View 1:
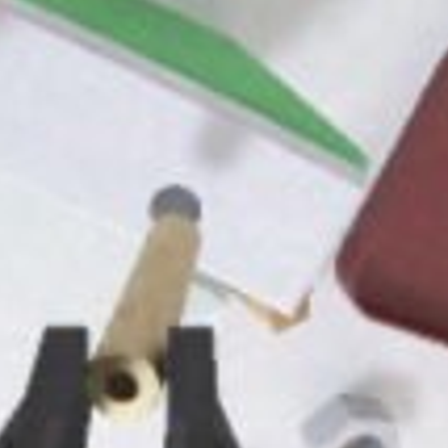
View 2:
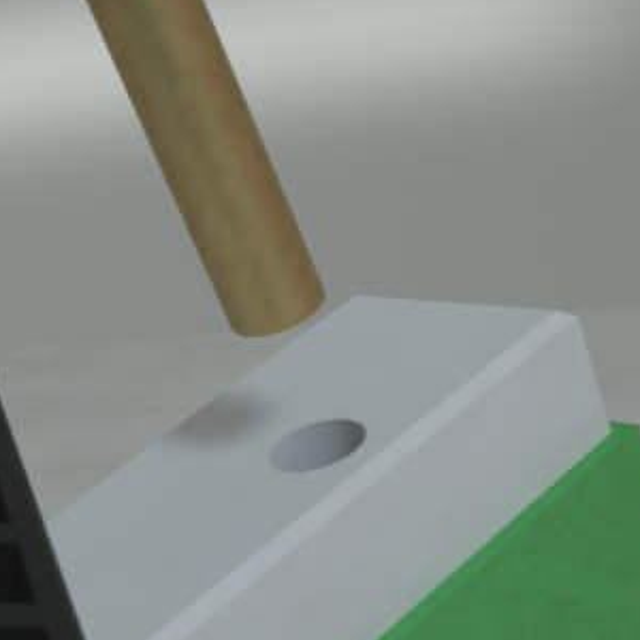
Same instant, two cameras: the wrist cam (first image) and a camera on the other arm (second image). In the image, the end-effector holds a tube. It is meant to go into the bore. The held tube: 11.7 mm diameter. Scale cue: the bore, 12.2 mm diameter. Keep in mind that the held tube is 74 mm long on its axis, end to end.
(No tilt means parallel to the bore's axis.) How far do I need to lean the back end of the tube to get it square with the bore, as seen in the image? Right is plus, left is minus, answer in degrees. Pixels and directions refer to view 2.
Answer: 3°

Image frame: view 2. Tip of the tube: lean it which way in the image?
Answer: Left

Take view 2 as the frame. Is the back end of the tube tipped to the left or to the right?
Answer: left

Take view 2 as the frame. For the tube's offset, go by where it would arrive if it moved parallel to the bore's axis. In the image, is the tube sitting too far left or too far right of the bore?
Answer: Right

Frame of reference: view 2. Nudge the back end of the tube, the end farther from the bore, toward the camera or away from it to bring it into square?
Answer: Away from it

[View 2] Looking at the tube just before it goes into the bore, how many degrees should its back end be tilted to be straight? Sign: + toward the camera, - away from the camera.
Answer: -5°
